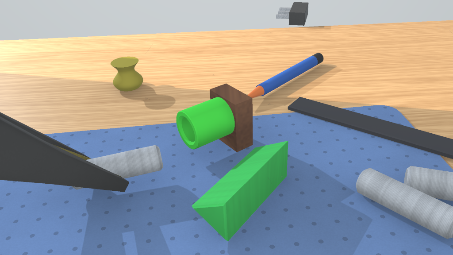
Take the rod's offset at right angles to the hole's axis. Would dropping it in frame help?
No
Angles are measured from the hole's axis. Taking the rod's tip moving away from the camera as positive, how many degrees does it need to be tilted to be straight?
18°
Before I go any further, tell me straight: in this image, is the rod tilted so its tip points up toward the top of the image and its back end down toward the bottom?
No
